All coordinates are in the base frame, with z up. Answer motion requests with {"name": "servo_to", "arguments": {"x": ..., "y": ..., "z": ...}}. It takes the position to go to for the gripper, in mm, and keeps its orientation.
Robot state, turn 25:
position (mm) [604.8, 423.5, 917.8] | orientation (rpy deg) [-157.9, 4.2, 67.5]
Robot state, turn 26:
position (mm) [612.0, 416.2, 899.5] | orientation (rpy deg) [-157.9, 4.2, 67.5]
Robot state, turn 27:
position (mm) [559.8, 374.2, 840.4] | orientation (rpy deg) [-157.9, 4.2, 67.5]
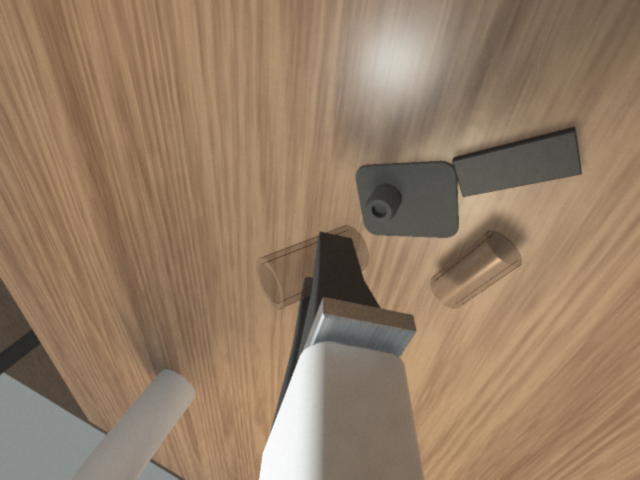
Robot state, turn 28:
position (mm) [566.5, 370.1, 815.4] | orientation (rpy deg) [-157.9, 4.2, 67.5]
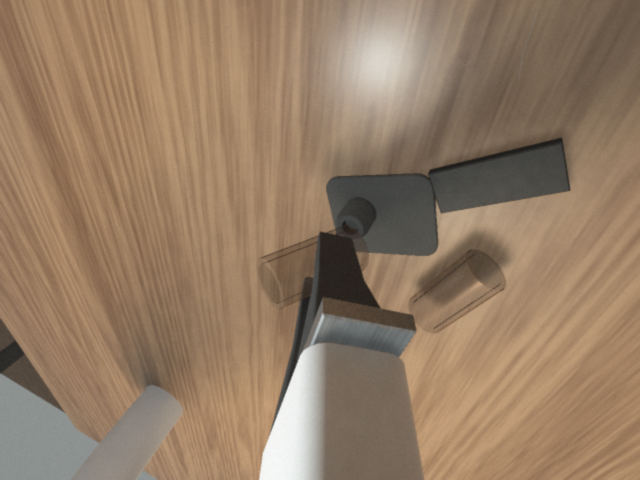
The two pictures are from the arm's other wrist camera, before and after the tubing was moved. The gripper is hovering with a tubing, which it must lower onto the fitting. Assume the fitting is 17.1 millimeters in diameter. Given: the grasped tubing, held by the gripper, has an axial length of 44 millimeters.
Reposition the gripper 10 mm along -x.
{"name": "servo_to", "arguments": {"x": 556.5, "y": 370.1, "z": 815.4}}
